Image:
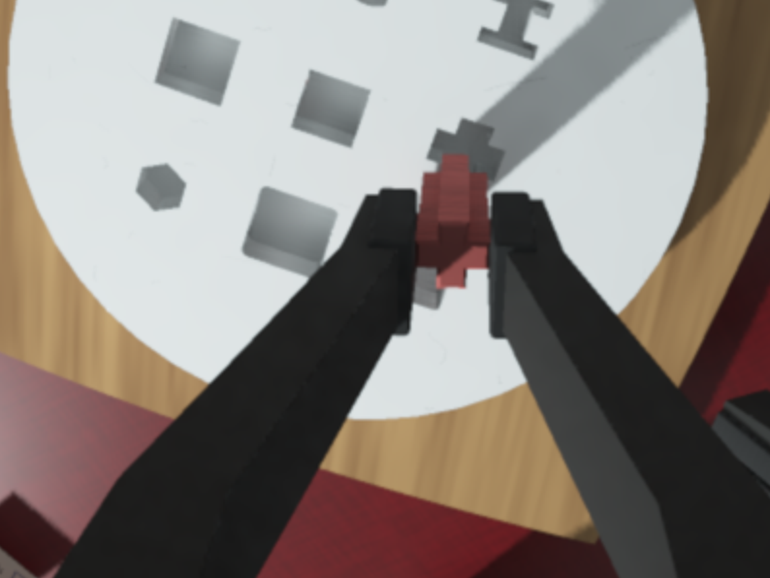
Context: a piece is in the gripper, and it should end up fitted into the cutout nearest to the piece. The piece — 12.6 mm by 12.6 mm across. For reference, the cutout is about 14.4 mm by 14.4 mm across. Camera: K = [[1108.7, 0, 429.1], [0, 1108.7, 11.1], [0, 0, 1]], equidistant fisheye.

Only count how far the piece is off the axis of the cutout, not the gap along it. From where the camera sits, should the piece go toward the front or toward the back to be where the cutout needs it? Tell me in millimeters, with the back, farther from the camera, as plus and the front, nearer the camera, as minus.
-6 mm

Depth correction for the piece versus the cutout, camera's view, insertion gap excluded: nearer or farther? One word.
nearer

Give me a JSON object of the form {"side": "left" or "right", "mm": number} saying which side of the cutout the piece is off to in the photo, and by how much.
{"side": "left", "mm": 2}

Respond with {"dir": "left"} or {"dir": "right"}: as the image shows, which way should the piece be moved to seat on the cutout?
{"dir": "right"}

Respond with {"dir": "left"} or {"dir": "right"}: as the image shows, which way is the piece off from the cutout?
{"dir": "left"}

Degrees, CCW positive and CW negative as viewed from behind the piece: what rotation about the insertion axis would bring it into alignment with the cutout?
-17.9°

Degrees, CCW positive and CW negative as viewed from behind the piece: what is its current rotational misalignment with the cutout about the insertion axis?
17.9°
